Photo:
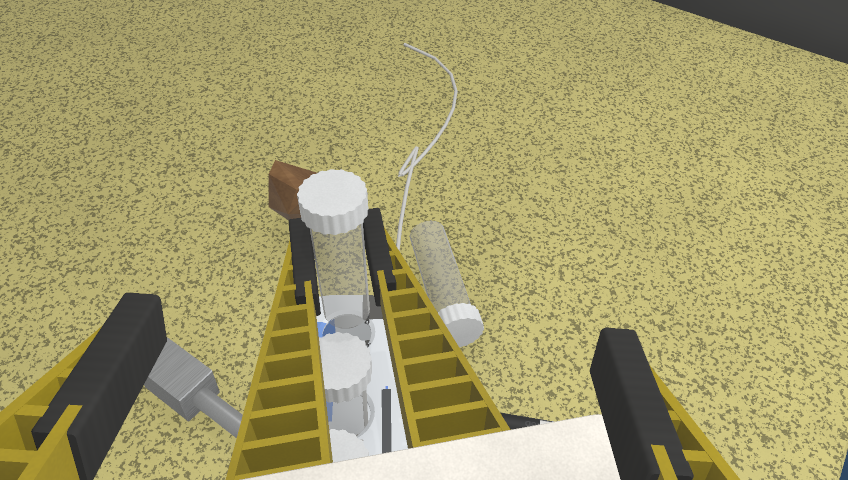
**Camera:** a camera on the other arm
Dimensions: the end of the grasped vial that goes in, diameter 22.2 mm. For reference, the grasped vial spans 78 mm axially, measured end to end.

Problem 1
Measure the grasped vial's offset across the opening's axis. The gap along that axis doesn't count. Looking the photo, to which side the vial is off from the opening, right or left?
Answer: Right
